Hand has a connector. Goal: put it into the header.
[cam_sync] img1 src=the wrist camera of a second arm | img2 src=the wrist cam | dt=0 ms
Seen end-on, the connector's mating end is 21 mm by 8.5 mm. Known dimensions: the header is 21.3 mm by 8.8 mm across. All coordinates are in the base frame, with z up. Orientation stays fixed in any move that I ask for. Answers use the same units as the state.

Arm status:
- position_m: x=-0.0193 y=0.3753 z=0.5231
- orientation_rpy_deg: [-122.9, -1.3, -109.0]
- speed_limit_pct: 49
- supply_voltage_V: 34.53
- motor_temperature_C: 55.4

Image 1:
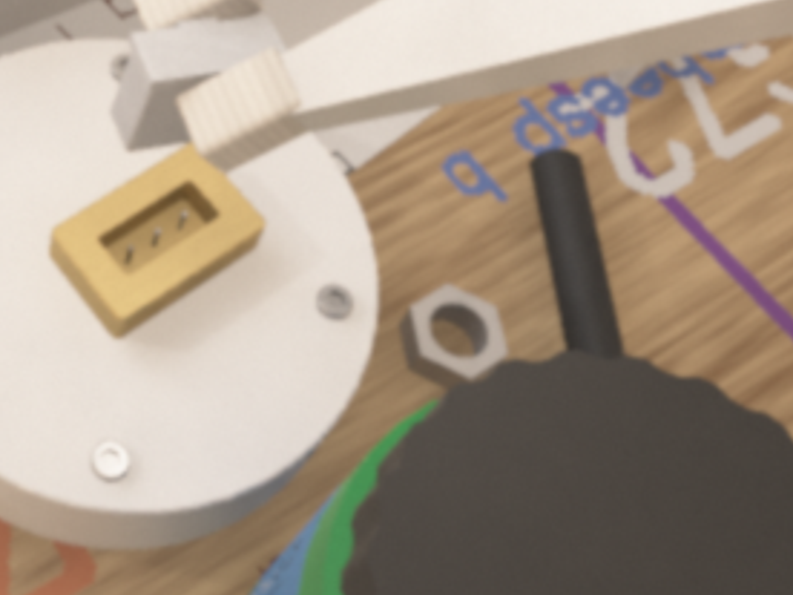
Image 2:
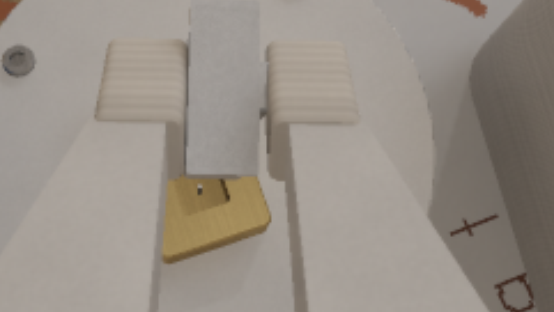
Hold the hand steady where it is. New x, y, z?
x=-0.0193 y=0.3753 z=0.5231
